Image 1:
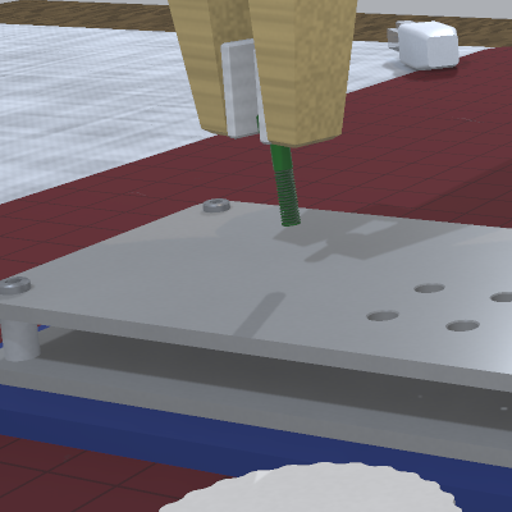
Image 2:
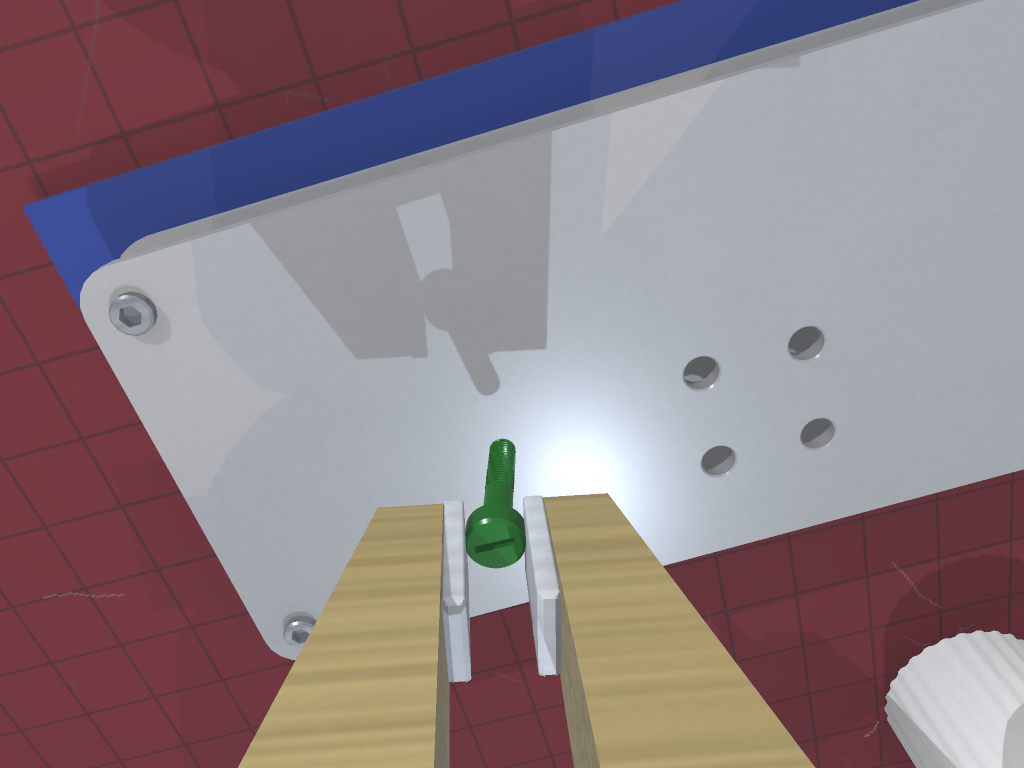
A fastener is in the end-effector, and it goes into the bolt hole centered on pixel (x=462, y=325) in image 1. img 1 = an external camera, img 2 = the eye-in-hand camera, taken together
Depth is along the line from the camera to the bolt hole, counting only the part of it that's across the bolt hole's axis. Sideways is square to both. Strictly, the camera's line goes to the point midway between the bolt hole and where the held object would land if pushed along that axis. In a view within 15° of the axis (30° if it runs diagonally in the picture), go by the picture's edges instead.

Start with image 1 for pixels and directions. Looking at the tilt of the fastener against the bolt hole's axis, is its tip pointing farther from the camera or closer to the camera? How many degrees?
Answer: 4° closer
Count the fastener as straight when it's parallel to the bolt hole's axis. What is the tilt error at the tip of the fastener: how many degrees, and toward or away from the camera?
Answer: 4° toward the camera
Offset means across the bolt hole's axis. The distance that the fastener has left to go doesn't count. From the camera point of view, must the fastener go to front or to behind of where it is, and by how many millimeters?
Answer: To front, 32.4 mm
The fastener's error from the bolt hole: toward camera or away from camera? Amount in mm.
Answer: Away from camera, 32.4 mm.
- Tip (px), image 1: (291,224)
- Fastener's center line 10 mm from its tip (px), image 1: (282,160)
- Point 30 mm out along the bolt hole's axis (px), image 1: (451,109)
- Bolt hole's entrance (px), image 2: (818,434)
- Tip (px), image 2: (502,449)
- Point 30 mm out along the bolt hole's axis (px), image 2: (957,596)
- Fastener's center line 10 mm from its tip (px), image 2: (498,500)
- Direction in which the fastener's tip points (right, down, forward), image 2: [0.03, -0.43, 0.90]
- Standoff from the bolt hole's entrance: 7.1 mm
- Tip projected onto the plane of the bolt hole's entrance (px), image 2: (499,419)
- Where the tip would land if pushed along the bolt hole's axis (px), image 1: (295,268)
